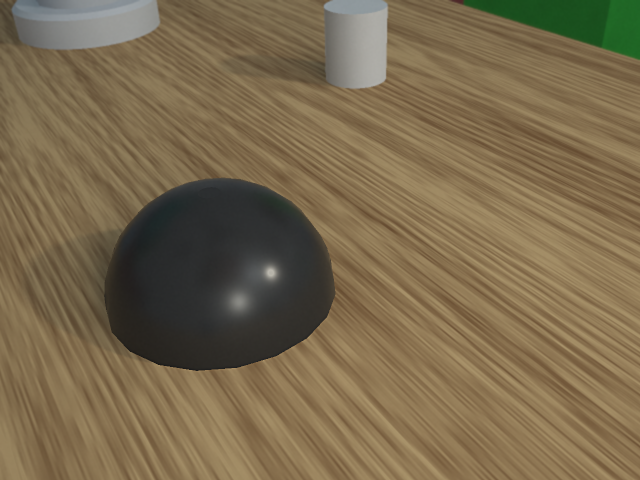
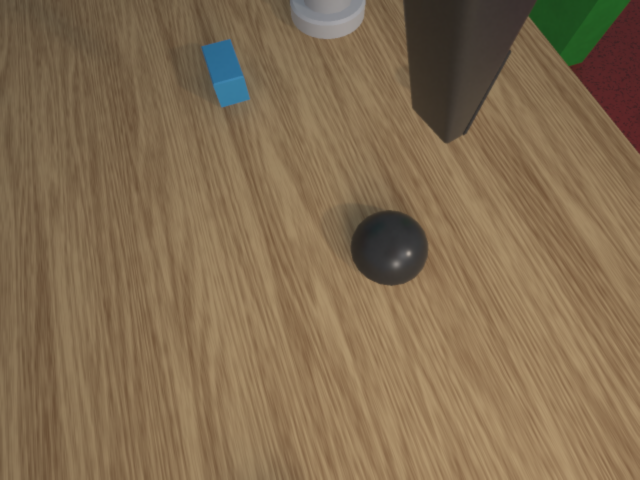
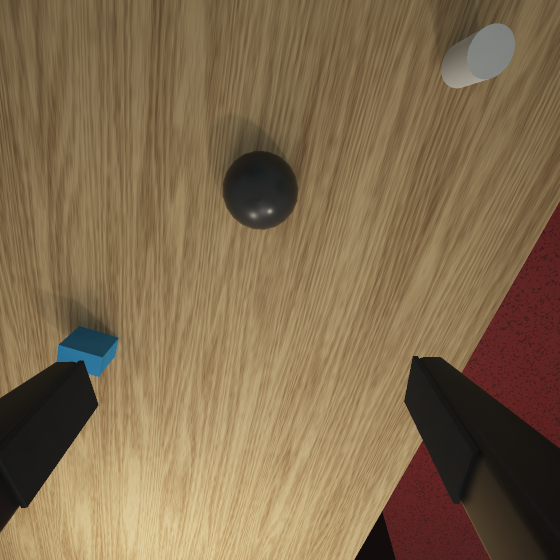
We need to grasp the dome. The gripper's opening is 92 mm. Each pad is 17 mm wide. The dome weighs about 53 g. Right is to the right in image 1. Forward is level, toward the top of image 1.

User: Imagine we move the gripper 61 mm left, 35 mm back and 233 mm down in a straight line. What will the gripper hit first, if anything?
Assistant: The dome
